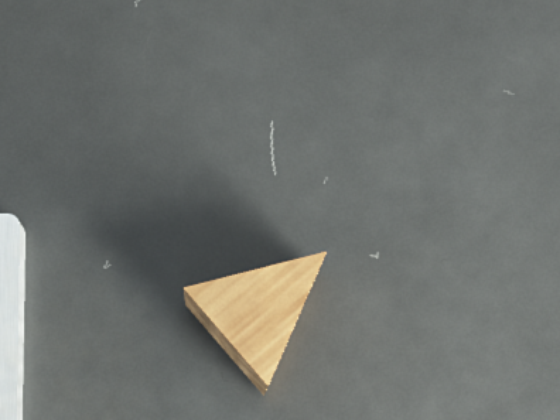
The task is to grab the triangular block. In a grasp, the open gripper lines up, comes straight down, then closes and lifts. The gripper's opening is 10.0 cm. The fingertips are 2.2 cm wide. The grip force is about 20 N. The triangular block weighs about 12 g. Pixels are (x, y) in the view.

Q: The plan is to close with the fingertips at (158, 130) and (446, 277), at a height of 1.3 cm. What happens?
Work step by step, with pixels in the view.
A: Way in: clear.
Between the pads: nothing. They close 0.2 cm to the side of it.
Answer: The fingers miss it, and close on air.
